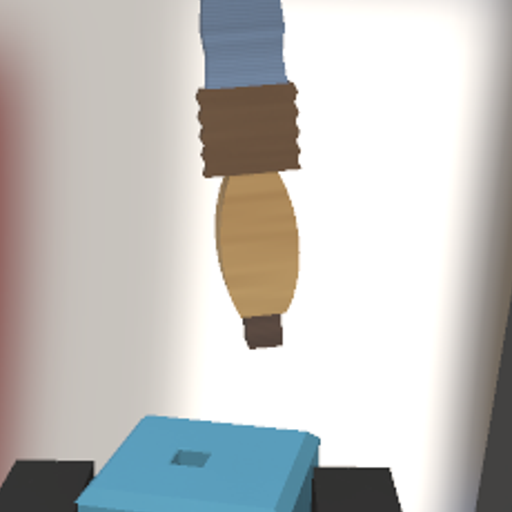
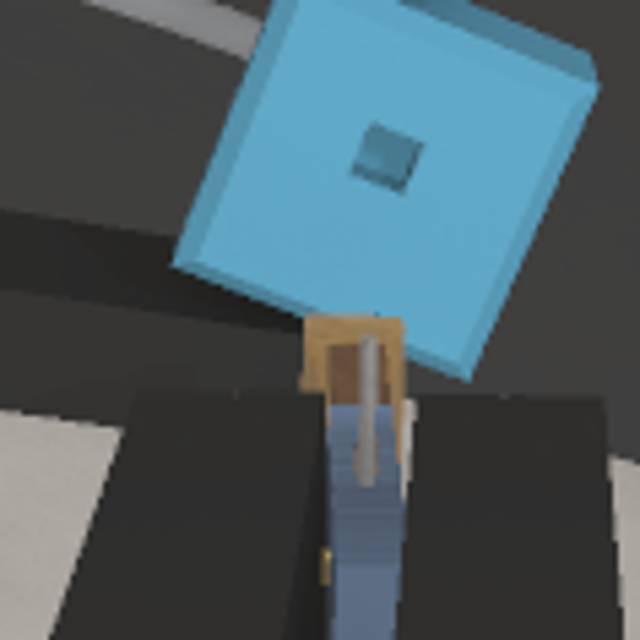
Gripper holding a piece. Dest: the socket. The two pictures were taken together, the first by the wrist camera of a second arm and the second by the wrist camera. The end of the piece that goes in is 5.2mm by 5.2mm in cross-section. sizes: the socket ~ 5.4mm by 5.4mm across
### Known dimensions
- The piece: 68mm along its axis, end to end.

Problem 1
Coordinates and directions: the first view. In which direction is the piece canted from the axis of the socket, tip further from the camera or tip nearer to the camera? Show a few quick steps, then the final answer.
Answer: If it were straight, the piece would be seen about 70° from end-on
It's seen about 72° from end-on
Its back end leans 72 - 70 = 2° further from the camera, so its tip points nearer to the camera
Answer: Nearer

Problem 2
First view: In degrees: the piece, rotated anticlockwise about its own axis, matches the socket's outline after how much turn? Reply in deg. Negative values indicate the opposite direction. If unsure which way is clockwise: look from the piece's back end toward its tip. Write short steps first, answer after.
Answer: Across its tip, its midline runs from (246, 344) to (280, 341)
Matched to the socket, that would run from (246, 342) to (280, 342)
So it's rolled about 21° anticlockwise
Answer: -21

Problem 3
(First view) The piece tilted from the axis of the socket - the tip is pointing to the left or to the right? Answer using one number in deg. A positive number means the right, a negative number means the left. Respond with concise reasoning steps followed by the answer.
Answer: Tip at (263, 342)
30 mm back along its center line: (249, 134)
If it were straight, that would be at (266, 135)
The difference has a component of 16.9 px to the left
At about 7.28 px/mm, that's 16.9 / 7.28 = 2.3 mm
Its back end leans asin(2.3 / 30) = 4° that way, so its tip points to the right
Answer: +4
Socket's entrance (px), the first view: (190, 457)
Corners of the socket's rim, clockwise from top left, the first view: (179, 448), (211, 452), (202, 466), (169, 463)
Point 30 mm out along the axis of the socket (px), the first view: (186, 275)
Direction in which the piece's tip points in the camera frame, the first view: [0.07, 0.90, 0.43]
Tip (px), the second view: (349, 341)
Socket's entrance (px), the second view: (386, 160)
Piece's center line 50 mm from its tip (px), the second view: (363, 537)
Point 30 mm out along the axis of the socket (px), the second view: (381, 256)
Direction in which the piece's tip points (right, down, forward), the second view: [-0.09, -0.30, 0.95]
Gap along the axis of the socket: 20.1 mm
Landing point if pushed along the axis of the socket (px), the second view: (354, 271)
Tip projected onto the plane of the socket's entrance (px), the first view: (262, 461)

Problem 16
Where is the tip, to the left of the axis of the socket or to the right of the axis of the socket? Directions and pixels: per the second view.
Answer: Left

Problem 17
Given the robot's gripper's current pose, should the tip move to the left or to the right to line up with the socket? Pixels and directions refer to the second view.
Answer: Right
